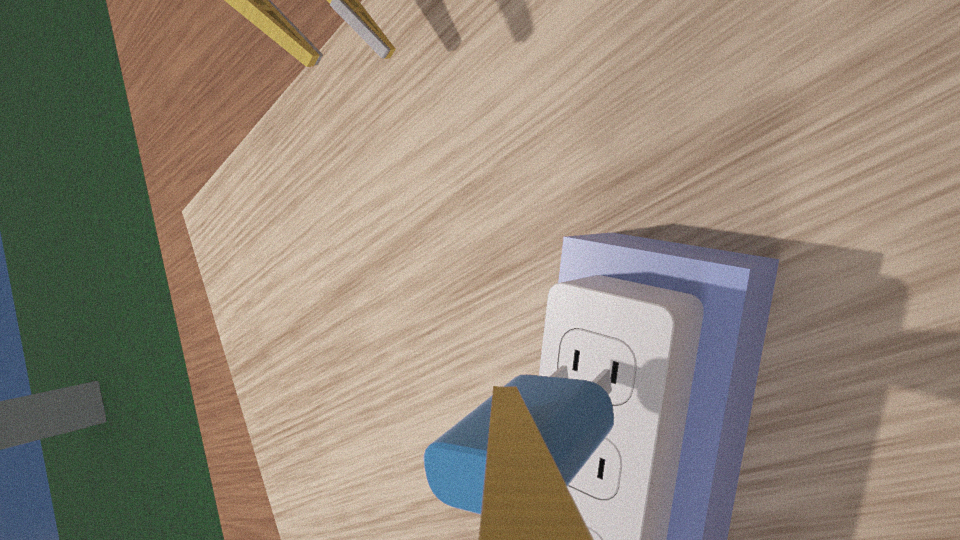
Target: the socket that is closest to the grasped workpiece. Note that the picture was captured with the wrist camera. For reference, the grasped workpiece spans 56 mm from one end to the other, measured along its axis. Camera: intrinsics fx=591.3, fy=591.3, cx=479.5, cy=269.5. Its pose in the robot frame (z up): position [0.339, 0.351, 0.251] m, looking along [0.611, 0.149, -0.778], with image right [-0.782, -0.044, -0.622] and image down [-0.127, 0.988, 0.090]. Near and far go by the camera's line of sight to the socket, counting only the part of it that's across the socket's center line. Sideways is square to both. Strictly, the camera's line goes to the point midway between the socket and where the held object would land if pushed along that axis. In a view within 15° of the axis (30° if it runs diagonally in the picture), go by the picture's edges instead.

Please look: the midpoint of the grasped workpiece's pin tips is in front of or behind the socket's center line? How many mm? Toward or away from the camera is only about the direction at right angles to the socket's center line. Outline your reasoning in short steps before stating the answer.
Tip at (587, 377), socket at (594, 366)
Gap along the axis ≈ 10.4 mm
Pushed straight in, it lands at (604, 368)
Its miss has a component of 7.3 px toward the viewer
Scale that way ≈ 2.94 px/mm
Offset = 7.3 / 2.94 = 2.5 mm
Answer: In front, 2.5 mm

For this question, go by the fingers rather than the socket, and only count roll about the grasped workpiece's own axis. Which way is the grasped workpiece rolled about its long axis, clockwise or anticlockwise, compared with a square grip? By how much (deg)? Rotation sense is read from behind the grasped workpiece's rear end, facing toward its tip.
Anticlockwise, 6 degrees

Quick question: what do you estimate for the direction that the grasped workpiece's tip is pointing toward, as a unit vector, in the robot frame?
[0.10, -0.15, -0.98]

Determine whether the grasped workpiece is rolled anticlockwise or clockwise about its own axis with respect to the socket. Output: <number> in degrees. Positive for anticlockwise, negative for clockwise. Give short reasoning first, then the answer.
Across its tip, its midline runs from (585, 366) to (588, 387)
Matched to the socket, that would run from (587, 367) to (586, 387)
So it's rolled about 11° anticlockwise
Answer: 11

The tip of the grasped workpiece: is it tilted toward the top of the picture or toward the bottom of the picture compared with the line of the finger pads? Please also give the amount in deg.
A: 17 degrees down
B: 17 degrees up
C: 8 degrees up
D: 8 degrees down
C

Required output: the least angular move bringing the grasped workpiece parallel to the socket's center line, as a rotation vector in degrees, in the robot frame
[8, 6, 0]

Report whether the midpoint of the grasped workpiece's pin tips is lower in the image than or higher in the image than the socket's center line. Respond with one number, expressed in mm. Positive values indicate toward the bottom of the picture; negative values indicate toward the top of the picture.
1.8

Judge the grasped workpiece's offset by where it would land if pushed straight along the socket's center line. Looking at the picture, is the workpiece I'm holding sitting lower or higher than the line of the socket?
lower

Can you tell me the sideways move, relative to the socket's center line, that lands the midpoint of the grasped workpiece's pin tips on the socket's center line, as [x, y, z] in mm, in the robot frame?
[3.1, -0.1, 0.0]
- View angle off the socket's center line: 31 degrees
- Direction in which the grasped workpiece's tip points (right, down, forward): [0.54, -0.25, 0.80]
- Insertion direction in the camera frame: [0.62, -0.09, 0.78]
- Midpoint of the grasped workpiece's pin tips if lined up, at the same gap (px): (577, 374)
